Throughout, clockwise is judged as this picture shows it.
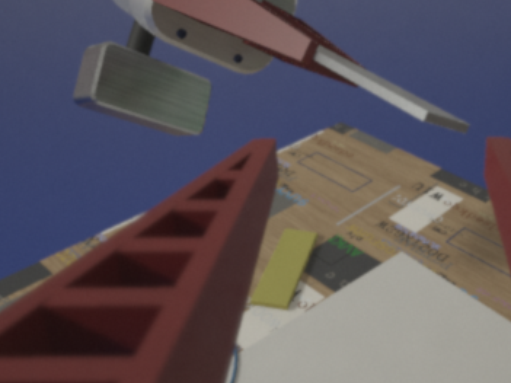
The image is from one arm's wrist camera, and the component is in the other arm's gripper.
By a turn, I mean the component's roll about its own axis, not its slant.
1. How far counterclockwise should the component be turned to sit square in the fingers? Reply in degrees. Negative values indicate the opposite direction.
-6
